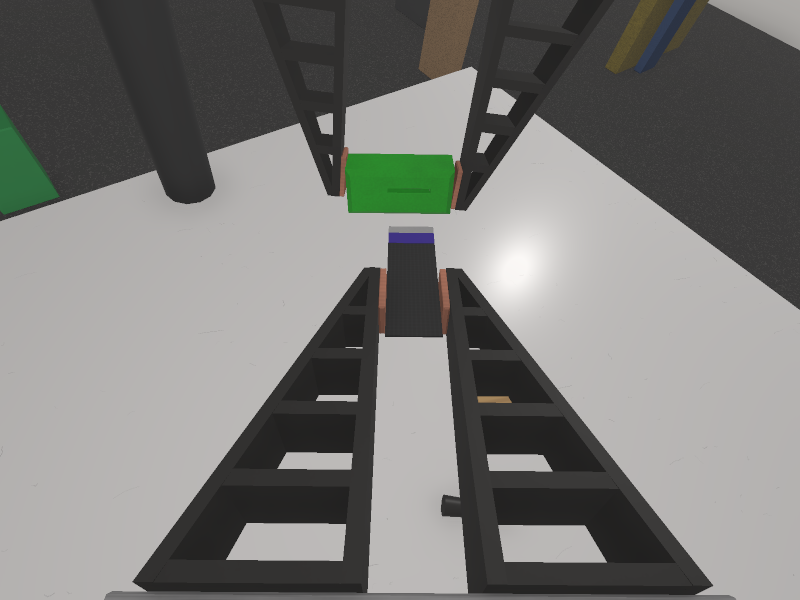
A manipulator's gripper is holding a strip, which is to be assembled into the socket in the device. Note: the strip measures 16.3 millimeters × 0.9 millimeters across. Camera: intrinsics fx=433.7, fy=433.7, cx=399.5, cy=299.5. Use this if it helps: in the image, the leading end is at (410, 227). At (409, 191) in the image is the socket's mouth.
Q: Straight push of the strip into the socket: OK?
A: Yes. It's lined up and straight, so push it straight in.
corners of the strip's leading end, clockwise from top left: (388, 226), (433, 226), (432, 228), (388, 228)
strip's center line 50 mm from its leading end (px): (413, 328)
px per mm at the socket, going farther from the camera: 2.2
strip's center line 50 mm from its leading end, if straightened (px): (413, 328)
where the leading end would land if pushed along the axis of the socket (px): (409, 191)
